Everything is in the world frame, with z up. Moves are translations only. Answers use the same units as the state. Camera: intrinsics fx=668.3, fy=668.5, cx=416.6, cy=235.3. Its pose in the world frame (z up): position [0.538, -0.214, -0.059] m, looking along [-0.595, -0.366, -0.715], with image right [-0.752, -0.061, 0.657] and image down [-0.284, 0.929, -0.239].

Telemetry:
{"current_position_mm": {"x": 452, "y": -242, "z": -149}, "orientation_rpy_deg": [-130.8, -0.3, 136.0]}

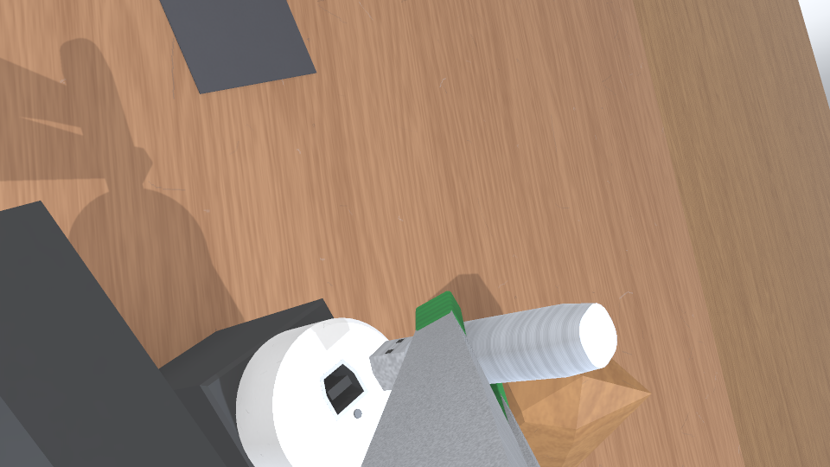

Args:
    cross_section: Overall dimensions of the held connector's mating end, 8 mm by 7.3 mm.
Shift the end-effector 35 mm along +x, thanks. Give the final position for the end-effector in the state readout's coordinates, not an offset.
{"x": 487, "y": -242, "z": -149}
